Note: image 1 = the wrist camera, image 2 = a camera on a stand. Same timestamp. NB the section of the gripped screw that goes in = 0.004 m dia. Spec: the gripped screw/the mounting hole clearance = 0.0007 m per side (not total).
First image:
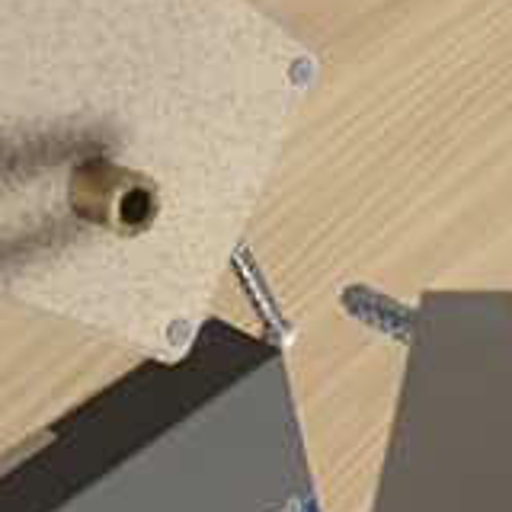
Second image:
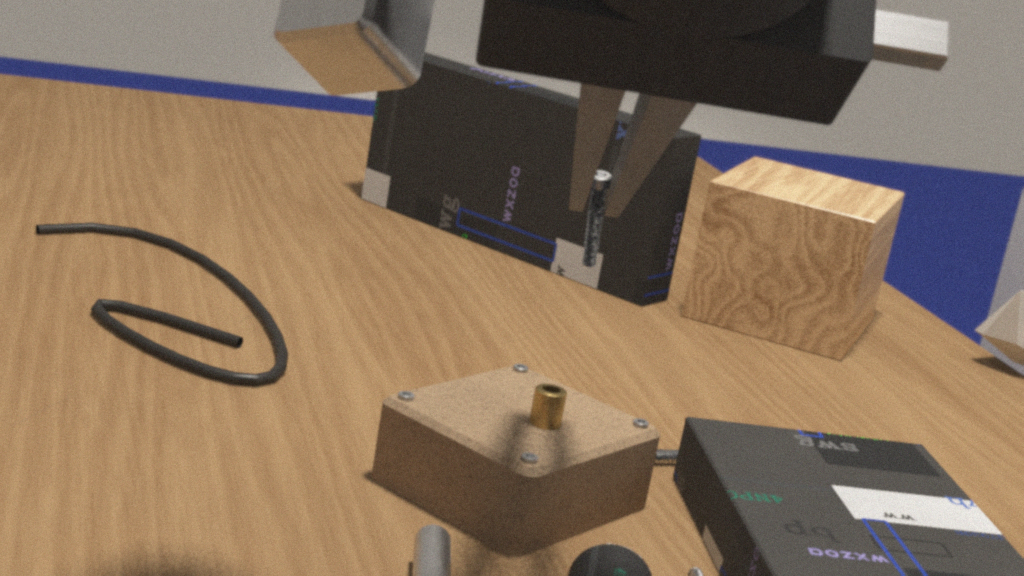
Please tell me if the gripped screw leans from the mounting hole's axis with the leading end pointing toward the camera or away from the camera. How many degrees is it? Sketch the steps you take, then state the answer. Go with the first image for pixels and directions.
If it were straight, the gripped screw would be seen about 50° from end-on
It's seen about 40° from end-on
Its back end leans 50 - 40 = 10° toward the camera, so its leading end points away from the camera
Answer: 10° away
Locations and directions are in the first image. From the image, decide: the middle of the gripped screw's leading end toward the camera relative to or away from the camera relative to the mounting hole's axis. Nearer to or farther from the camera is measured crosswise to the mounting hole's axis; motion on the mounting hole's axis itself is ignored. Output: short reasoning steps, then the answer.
The first image: leading end at (352, 297), mounting hole at (135, 206)
The second image: leading end at (588, 264), mounting hole at (551, 389)
Let g be the gap along the axis, d the offset away from the first image's camera, and s the offset downward in the first image
s ≈ 0.1 mm
In the first image it looks 26.9 mm out along the axis: 0.61 g + 0.8 d = 26.9
In the second image it looks 35.2 mm out along the axis: 0.94 g + 0.29 d - 0.19 s = 35.2
Solving: g = 35.4 mm, d = 6.6 mm
Answer: away
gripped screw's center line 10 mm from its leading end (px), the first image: (406, 324)
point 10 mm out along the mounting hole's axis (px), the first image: (179, 224)
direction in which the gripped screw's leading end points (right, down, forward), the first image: [-0.66, -0.30, 0.69]
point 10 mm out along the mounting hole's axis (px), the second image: (557, 355)
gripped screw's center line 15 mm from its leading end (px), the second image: (595, 214)
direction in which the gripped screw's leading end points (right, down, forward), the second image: [-0.09, 0.89, 0.44]
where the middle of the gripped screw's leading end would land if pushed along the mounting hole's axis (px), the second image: (565, 384)
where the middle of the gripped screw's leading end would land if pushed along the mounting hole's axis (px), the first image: (170, 221)
